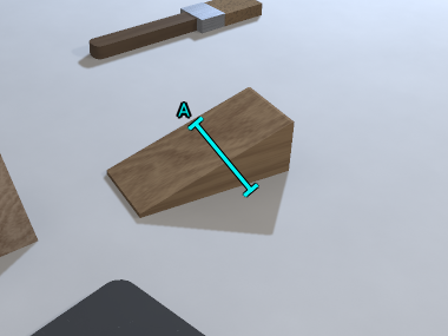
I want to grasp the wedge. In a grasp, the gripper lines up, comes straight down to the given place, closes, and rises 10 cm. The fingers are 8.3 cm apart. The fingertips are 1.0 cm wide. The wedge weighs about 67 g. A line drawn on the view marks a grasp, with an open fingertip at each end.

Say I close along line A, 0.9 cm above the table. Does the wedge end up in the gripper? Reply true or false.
true
